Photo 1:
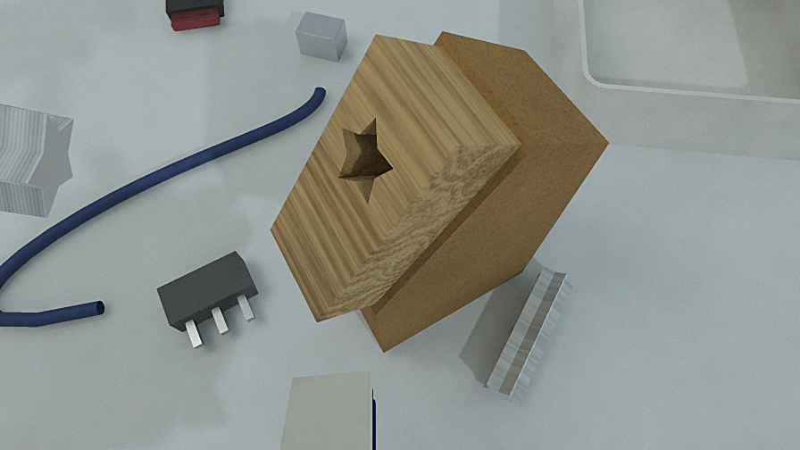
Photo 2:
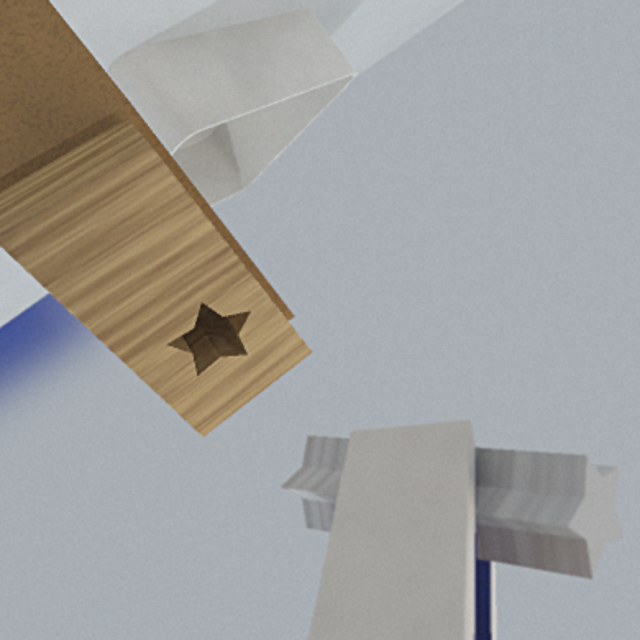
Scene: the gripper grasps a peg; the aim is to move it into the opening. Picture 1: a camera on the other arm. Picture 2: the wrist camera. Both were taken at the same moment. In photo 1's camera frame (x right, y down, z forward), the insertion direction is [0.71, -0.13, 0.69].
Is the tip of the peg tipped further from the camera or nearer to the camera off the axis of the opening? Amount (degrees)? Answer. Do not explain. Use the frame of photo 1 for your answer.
Nearer, 28 deg
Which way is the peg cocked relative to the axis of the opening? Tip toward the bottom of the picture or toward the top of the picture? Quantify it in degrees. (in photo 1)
Down, 14 deg
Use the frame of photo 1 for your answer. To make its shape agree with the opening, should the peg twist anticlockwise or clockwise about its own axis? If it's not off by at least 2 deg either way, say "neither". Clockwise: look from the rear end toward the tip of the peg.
Anticlockwise
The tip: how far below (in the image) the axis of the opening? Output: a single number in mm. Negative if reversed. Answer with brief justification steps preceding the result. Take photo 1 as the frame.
Tip at (55, 162), opening at (362, 159)
Gap along the axis ≈ 58.8 mm
Pushed straight in, it lands at (358, 153)
Its miss has a component of 6.6 px toward the top of the picture
Scale that way ≈ 4.33 px/mm
Offset = 6.6 / 4.33 = 1.5 mm
Answer: -1.5
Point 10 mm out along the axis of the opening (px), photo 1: (327, 161)
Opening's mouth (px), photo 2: (213, 338)
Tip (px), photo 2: (318, 478)
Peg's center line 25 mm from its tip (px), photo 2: (418, 490)
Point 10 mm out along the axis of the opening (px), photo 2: (226, 358)
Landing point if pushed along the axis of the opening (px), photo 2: (221, 333)
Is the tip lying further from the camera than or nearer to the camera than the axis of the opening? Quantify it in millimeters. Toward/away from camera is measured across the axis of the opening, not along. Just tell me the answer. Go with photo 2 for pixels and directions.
Nearer, 0.1 mm
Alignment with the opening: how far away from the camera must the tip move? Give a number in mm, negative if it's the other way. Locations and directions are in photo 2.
+0.1
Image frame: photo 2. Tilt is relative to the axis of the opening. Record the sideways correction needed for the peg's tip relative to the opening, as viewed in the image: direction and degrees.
Right, 28°
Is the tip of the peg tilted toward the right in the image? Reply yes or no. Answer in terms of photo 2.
no
